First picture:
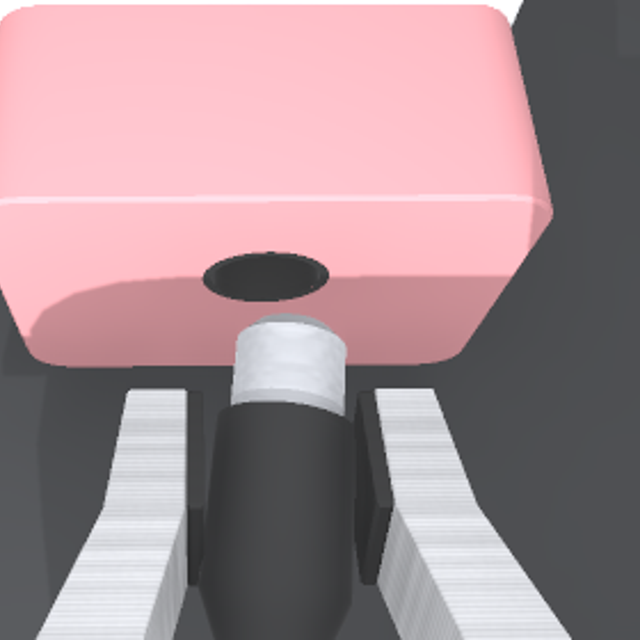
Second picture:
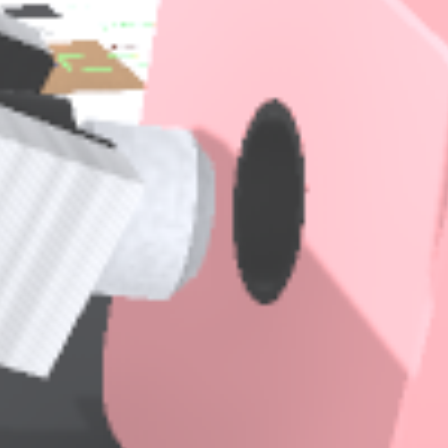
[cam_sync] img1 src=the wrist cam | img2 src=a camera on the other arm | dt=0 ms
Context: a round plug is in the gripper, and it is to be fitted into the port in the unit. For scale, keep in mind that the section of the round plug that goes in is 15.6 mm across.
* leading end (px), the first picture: [292, 329]
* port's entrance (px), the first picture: [265, 278]
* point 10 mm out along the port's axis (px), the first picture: [268, 343]
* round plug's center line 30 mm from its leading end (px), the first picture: [277, 552]
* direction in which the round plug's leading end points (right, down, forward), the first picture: [0.12, -0.79, 0.60]
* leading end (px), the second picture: [198, 218]
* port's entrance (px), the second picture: [268, 202]
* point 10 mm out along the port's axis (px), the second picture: [167, 202]
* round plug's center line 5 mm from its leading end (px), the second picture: [146, 212]
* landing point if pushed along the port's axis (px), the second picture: [279, 218]
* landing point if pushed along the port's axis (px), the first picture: [289, 278]
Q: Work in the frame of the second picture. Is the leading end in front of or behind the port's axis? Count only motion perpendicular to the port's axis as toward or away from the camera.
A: in front
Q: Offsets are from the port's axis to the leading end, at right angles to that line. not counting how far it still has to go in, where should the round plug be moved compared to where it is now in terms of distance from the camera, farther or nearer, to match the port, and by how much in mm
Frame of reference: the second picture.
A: farther, 3.2 mm
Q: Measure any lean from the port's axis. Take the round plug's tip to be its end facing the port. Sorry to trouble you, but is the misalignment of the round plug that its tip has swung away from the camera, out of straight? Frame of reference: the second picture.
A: No
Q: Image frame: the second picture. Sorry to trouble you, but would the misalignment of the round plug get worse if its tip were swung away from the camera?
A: No
